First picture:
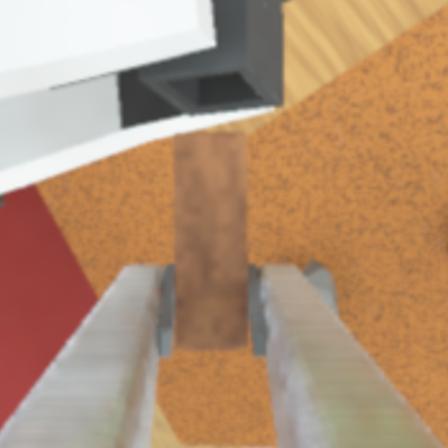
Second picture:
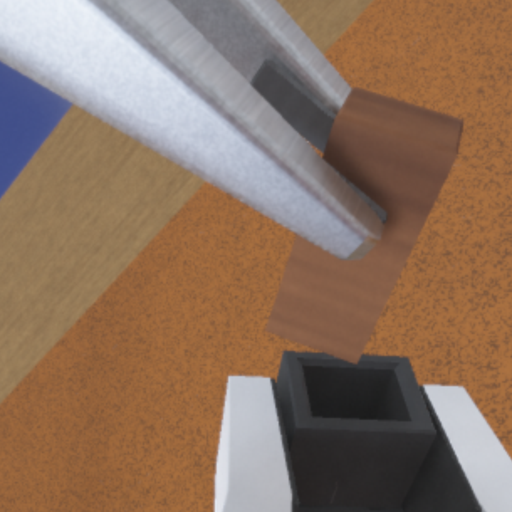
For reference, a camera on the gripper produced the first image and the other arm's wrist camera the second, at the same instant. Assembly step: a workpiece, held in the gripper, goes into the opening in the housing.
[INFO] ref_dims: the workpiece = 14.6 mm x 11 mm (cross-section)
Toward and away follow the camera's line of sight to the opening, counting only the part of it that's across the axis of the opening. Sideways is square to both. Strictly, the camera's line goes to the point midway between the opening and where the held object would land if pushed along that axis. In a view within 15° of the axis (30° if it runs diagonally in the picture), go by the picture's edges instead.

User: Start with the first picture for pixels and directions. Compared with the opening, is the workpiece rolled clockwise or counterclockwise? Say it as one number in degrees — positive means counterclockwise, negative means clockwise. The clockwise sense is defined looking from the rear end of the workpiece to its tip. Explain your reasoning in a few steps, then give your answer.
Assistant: Across its tip, its midline runs from (177, 139) to (240, 138)
Matched to the opening, that would run from (180, 141) to (239, 137)
So it's rolled about 21° clockwise
So: -21
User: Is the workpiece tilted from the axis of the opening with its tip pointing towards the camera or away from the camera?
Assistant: towards
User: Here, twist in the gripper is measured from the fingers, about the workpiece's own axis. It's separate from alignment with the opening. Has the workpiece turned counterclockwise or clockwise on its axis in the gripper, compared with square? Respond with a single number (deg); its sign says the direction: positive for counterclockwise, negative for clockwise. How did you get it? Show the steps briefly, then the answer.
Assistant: Across its tip, its midline runs from (177, 139) to (240, 138)
Square in the fingers, that would run from (177, 139) to (240, 138)
So it's rolled about 0°
So: 0
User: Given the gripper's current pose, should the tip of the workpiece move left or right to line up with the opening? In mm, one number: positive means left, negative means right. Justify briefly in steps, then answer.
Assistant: Tip at (209, 139), opening at (215, 94)
Gap along the axis ≈ 10.2 mm
Pushed straight in, it lands at (209, 76)
Its miss has a component of 5.9 px left
Scale that way ≈ 6.01 px/mm
Offset = 5.9 / 6.01 = 1.0 mm
So: -1.0
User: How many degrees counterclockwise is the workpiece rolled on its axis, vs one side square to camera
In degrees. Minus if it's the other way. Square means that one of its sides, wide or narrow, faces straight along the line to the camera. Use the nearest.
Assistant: 0
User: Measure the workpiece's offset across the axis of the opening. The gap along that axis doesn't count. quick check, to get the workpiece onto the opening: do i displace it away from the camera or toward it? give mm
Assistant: away from the camera, 8.6 mm
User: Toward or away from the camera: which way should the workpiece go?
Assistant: Away from the camera
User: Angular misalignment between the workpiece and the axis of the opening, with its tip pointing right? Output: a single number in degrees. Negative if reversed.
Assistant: -1
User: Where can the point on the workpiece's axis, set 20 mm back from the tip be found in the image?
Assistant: (210, 264)
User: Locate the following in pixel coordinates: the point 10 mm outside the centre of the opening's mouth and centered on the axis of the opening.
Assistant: (215, 151)
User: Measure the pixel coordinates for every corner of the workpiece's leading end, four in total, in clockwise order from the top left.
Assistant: (176, 132), (243, 131), (238, 145), (179, 146)
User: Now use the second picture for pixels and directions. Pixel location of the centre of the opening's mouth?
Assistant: (356, 388)
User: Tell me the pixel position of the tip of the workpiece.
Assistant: (317, 329)
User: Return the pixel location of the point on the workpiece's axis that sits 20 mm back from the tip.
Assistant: (363, 214)
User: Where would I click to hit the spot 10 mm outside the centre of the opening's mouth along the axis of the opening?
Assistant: (372, 340)
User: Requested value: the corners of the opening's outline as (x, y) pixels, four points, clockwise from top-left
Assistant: (302, 361), (395, 365), (413, 417), (313, 413)
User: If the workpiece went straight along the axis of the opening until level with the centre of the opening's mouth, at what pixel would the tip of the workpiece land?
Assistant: (304, 377)
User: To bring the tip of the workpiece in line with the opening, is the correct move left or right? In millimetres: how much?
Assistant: 8.6 mm right
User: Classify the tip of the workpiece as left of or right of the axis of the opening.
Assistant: left
